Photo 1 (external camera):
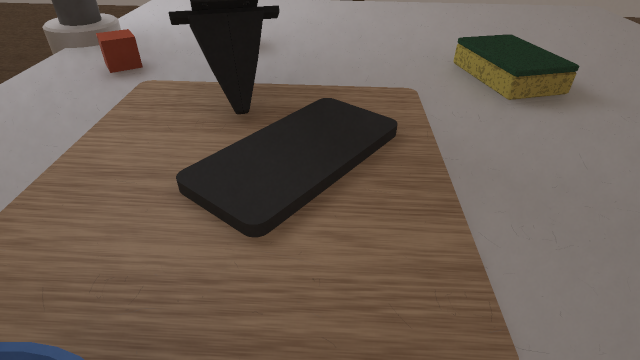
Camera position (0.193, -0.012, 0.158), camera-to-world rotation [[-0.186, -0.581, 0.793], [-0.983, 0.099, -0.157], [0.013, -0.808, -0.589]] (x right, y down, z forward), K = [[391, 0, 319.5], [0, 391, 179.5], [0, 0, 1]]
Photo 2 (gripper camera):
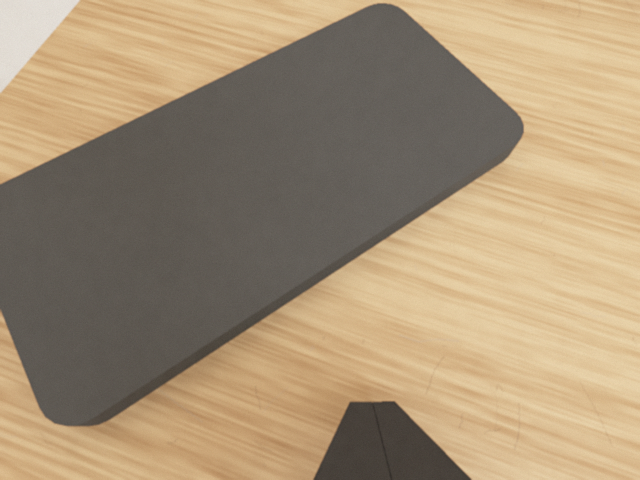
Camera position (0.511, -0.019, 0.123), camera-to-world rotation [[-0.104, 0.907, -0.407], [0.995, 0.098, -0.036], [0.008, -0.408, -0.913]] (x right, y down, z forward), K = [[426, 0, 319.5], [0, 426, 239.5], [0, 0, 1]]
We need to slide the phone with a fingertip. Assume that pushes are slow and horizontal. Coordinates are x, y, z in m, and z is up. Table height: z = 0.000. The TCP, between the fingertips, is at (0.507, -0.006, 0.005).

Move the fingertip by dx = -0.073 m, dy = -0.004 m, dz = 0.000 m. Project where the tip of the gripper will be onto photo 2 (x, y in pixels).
(370, 178)

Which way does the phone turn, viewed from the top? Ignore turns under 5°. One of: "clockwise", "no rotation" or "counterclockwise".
counterclockwise
